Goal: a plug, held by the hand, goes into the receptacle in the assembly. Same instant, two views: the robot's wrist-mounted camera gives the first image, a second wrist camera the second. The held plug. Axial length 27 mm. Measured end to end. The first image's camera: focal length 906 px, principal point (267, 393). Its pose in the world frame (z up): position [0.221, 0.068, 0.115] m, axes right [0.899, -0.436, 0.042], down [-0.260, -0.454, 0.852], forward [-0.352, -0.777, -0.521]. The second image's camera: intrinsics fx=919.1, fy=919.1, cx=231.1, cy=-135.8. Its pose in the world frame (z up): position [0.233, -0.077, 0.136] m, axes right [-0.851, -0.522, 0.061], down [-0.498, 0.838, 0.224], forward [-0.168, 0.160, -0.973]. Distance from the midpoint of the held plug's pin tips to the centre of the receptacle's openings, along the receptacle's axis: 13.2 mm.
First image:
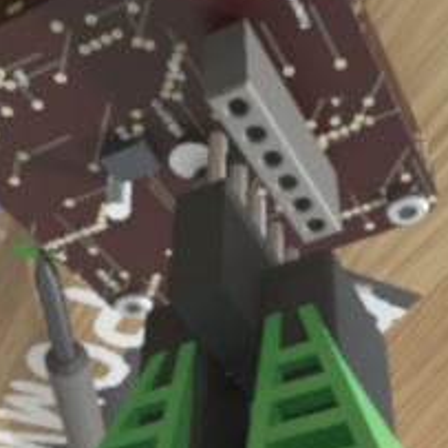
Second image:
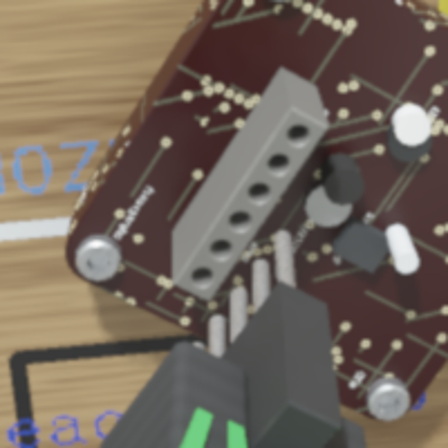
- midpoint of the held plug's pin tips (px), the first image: (265, 213)
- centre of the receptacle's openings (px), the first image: (279, 171)
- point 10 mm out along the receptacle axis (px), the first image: (282, 226)
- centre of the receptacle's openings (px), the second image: (249, 207)
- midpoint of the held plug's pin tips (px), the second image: (228, 308)
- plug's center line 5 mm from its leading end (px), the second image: (228, 340)
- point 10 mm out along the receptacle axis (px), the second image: (255, 253)
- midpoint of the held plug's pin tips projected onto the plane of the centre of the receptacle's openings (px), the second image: (223, 242)
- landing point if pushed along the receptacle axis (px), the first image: (261, 139)
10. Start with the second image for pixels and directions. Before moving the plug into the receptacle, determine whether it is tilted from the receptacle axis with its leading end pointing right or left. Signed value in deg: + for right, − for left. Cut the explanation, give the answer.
4
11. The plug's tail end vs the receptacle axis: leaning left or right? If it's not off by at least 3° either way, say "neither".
left
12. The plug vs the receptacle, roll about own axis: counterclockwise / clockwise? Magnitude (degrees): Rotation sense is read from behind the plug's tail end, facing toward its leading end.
0°
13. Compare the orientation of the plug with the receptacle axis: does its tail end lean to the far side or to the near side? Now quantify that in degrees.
far side, 5°
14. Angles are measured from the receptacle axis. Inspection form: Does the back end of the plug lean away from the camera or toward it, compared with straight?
The back end leans 5° away from the camera.
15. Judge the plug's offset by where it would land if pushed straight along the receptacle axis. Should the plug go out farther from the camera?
No
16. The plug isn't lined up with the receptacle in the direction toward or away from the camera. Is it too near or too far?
Too far
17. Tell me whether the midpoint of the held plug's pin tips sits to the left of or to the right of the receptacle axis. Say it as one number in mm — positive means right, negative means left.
-4.2
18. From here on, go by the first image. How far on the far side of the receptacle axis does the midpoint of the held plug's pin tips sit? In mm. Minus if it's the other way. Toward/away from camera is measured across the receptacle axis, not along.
-6.1
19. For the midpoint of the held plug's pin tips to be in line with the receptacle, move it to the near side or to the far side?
far side
